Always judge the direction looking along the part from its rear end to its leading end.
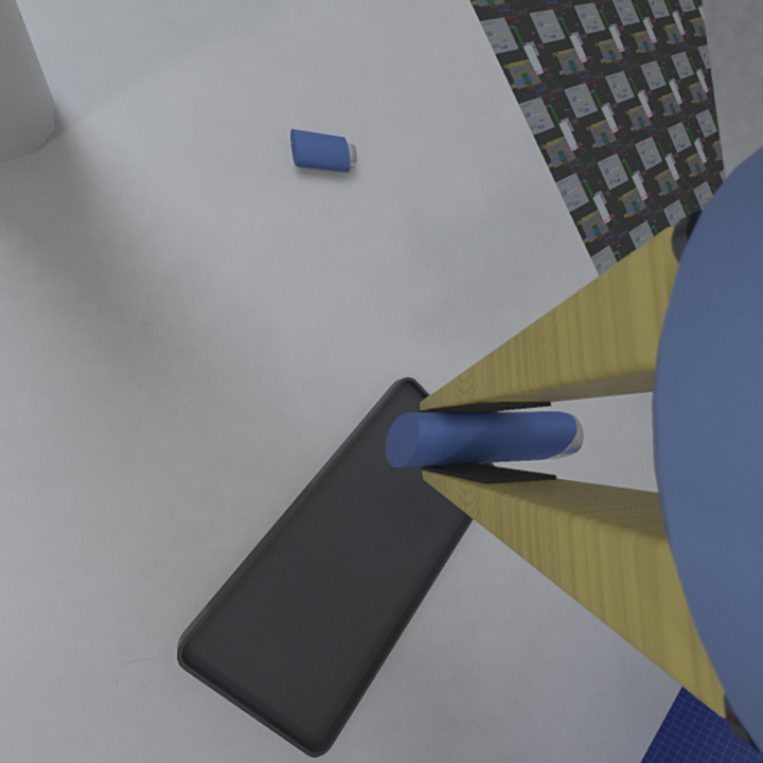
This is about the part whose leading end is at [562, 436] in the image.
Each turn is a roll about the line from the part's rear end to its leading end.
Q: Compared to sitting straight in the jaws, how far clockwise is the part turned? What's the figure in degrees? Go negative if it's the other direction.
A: -13.3

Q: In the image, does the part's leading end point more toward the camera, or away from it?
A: away

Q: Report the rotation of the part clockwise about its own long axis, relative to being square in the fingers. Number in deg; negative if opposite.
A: -13.3
